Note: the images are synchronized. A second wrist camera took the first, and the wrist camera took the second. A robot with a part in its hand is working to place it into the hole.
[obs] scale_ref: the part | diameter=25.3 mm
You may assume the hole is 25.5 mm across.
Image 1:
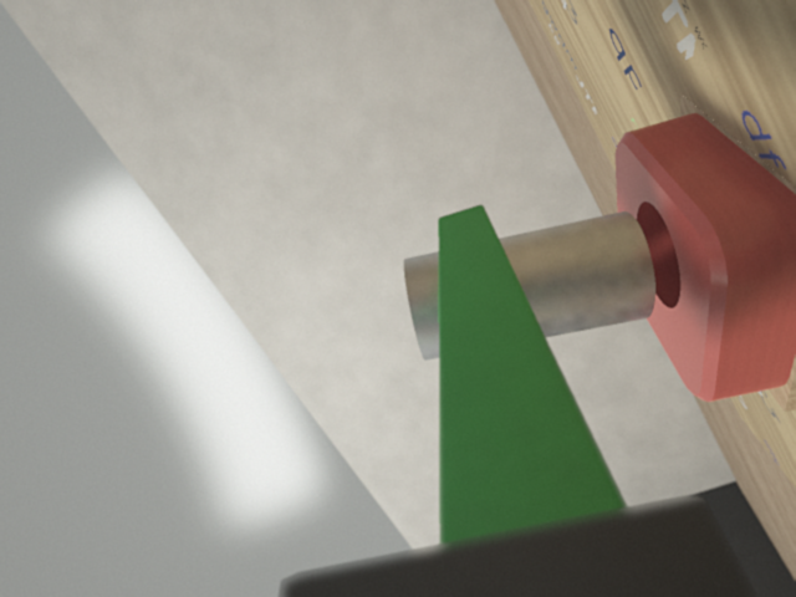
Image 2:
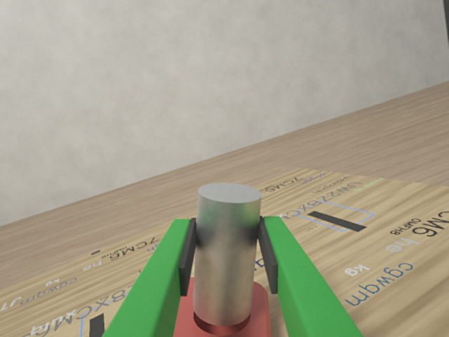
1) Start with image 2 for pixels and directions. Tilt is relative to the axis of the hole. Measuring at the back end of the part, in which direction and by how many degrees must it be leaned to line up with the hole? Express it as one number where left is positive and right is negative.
+3°
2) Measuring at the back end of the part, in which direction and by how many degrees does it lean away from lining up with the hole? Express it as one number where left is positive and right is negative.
-3°
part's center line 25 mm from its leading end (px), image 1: [525, 287]
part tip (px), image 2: [221, 304]
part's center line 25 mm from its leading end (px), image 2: [225, 252]
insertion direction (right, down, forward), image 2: [-0.01, 0.97, 0.23]
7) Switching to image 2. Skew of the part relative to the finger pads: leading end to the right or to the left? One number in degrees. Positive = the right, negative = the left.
-5
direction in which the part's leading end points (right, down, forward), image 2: [-0.06, 0.97, 0.23]
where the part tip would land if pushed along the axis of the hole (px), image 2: [221, 316]
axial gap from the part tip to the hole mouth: 5.8 mm
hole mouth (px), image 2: [221, 313]
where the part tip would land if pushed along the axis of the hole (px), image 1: [659, 258]
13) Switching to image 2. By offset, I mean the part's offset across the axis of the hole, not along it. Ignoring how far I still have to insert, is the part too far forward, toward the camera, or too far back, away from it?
It's too far forward.
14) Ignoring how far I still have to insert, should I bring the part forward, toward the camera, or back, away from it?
I should bring it back.
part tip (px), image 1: [633, 265]
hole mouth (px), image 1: [656, 255]
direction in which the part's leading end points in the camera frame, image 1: [0.97, -0.20, -0.13]
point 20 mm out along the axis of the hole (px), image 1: [570, 276]
